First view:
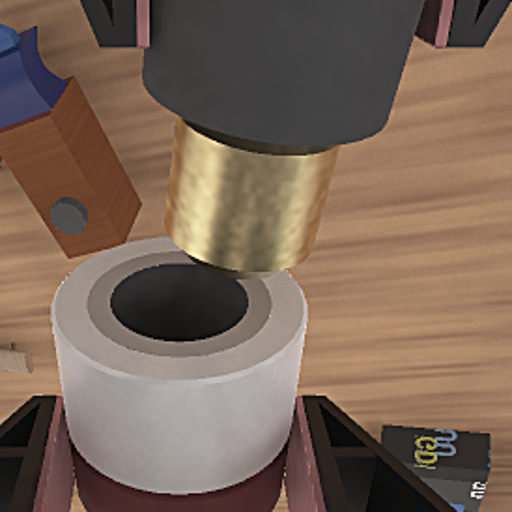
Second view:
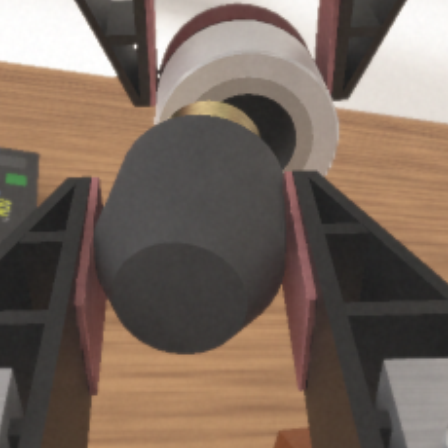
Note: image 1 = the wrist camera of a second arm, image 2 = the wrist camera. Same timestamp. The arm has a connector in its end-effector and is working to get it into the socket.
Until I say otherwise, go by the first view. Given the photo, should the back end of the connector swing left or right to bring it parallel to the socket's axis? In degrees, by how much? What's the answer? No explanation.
7° left
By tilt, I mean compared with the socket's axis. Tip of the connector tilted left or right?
Left
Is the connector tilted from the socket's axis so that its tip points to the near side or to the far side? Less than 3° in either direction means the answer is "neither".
neither
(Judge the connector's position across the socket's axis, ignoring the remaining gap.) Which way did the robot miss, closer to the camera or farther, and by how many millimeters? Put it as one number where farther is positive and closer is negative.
-3 mm
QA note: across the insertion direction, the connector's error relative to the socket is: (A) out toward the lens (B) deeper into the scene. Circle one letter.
A
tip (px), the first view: [235, 251]
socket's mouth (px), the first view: [179, 300]
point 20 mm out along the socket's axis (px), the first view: [179, 93]
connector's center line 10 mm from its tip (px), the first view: [256, 142]
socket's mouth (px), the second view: [246, 141]
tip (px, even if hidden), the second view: [211, 144]
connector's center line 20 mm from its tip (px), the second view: [195, 218]
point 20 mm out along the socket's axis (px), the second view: [258, 208]
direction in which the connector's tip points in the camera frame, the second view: [0.13, -0.51, 0.85]
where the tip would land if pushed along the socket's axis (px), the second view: [209, 122]
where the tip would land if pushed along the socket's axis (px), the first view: [231, 317]
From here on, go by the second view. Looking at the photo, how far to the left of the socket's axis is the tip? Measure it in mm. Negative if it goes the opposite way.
5
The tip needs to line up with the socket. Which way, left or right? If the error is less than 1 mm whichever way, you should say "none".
right
